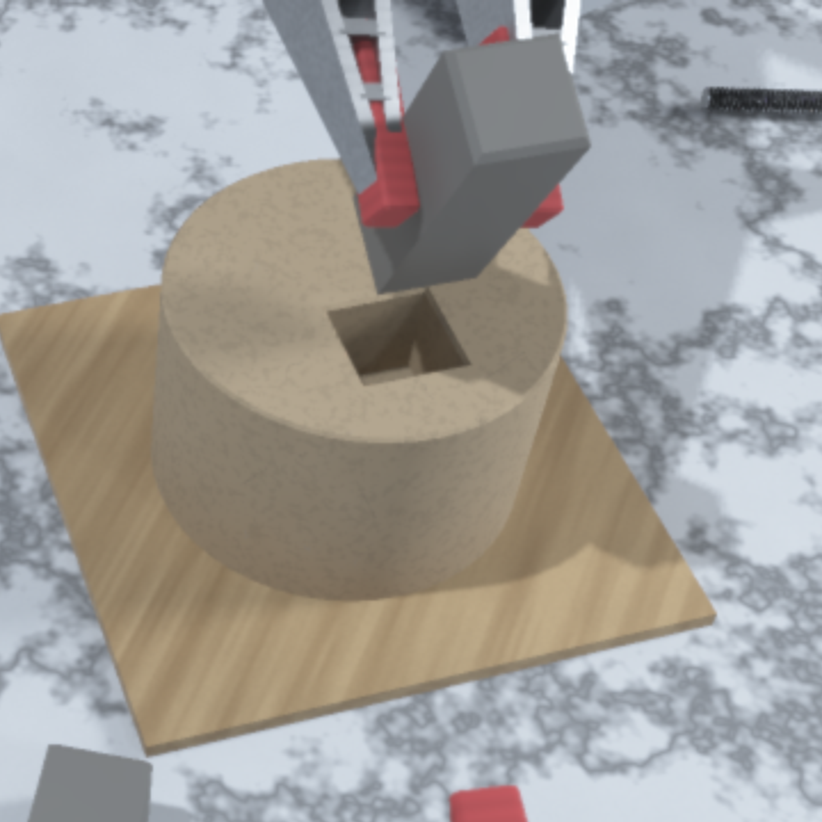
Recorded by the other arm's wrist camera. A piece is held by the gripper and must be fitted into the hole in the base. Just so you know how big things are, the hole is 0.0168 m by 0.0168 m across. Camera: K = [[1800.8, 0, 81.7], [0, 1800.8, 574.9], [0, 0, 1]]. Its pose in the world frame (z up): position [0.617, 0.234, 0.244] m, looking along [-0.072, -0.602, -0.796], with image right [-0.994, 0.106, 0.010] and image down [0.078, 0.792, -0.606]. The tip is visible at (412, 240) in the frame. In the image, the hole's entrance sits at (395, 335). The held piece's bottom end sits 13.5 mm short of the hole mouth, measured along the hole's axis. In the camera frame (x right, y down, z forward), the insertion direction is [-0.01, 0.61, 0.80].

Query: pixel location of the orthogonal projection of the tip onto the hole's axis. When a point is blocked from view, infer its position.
(408, 271)
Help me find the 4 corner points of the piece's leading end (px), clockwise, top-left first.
(358, 205), (443, 191), (466, 275), (380, 290)
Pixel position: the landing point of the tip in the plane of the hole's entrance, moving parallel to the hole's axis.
(399, 304)
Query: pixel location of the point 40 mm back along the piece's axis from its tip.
(499, 123)
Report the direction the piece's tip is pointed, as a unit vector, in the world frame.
[0.05, -0.44, -0.90]
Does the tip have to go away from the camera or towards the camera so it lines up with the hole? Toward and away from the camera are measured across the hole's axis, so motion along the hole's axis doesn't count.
towards
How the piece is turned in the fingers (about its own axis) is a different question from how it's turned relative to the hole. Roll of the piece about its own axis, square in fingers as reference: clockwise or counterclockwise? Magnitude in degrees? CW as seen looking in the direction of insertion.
counterclockwise, 4 deg
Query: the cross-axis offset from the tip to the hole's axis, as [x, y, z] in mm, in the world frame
[2.0, 6.6, 0.0]
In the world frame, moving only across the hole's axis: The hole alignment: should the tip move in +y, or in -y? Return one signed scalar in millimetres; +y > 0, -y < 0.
6.6
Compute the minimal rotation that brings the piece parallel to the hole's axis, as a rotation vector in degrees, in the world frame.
[26, 3, 0]
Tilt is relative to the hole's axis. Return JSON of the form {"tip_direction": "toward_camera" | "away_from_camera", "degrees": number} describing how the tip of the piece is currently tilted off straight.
{"tip_direction": "away_from_camera", "degrees": 24}
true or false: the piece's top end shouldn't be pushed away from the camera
false
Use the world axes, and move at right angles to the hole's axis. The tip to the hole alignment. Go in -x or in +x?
+x
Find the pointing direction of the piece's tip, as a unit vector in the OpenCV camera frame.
[-0.11, 0.20, 0.97]
